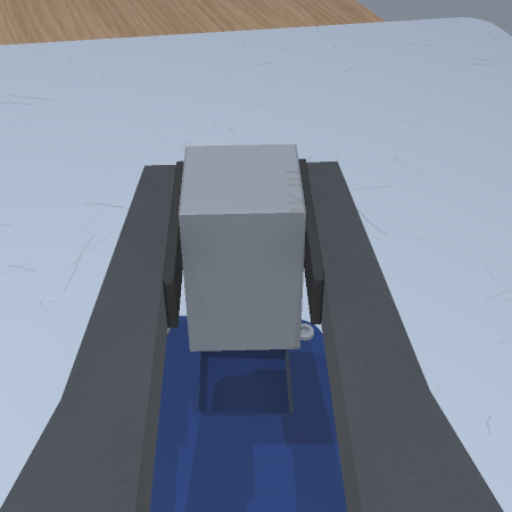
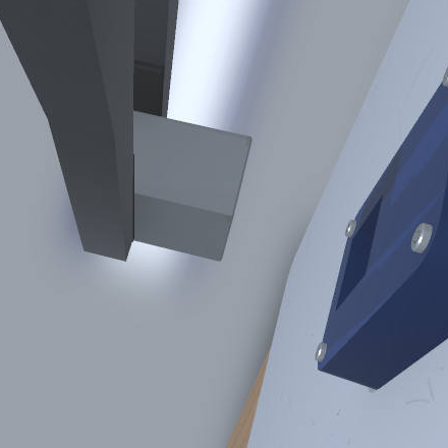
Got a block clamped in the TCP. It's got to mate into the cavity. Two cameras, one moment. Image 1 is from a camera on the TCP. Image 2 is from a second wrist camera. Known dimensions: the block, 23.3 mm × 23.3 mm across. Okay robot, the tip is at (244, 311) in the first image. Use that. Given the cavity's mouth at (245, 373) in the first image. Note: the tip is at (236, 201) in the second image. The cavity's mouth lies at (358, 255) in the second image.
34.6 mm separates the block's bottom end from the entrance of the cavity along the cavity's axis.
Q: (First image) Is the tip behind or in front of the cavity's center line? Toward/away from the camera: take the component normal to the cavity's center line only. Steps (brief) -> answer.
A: The first image: tip at (244, 311), cavity at (245, 373)
The second image: tip at (236, 201), cavity at (358, 255)
Let g be the gap along the axis, d the offset away from the first image's camera, and s the offset to the right in the first image
s ≈ -1.6 mm
In the first image it looks 13.2 mm out along the axis: 0.63 g + 0.77 d = 13.2
In the second image it looks 32.1 mm out along the axis: 0.98 g + 0.16 d + 0.08 s = 32.1
Solving: g = 34.7 mm, d = -11.3 mm
Answer: In front
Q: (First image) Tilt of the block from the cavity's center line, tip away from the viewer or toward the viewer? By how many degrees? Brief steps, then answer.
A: If it were straight, the block would be seen about 44° from end-on
It's seen about 45° from end-on
Its back end leans 45 - 44 = 1° away from the viewer, so its tip points toward the viewer
Answer: Toward, 1°
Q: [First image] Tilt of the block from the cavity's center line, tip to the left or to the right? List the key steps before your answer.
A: Tip at (244, 311)
30 mm back along its center line: (242, 205)
If it were straight, that would be at (253, 206)
The difference has a component of 11.1 px to the left
At about 4.96 px/mm, that's 11.1 / 4.96 = 2.2 mm
Its back end leans asin(2.2 / 30) = 4° that way, so its tip points to the right
Answer: Right
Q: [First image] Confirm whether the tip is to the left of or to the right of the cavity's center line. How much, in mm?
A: Left, 1.6 mm
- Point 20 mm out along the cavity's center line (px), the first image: (250, 320)
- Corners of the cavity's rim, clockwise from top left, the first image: (201, 337), (287, 339), (293, 413), (198, 410)
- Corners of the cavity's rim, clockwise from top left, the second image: (383, 193), (365, 274), (335, 312), (352, 239)
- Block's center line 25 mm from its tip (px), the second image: (141, 179)
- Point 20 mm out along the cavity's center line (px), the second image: (284, 232)
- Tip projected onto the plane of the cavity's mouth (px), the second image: (371, 243)
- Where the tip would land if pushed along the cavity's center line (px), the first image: (236, 408)
